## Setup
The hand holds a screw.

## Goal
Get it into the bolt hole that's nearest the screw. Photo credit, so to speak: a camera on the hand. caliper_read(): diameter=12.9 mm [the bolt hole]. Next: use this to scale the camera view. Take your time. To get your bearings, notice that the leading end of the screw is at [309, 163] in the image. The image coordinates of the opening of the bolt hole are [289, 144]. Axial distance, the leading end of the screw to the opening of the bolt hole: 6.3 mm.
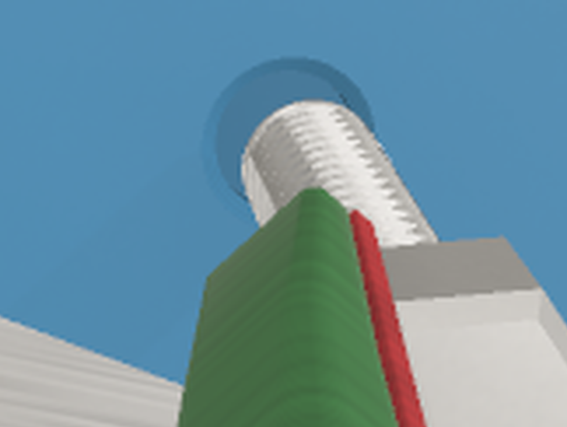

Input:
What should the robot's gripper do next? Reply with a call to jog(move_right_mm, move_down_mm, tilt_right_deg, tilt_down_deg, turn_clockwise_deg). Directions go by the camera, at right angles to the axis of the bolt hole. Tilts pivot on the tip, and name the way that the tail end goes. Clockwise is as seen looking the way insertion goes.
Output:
jog(-0.2, 0.4, 4, -4, 0)
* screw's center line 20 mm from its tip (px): [361, 266]
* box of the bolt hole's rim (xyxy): [218, 74, 359, 215]
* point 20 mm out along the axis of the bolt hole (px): [354, 223]
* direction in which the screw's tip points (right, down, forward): [-0.08, -0.17, 0.98]
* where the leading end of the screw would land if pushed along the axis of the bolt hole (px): [291, 140]
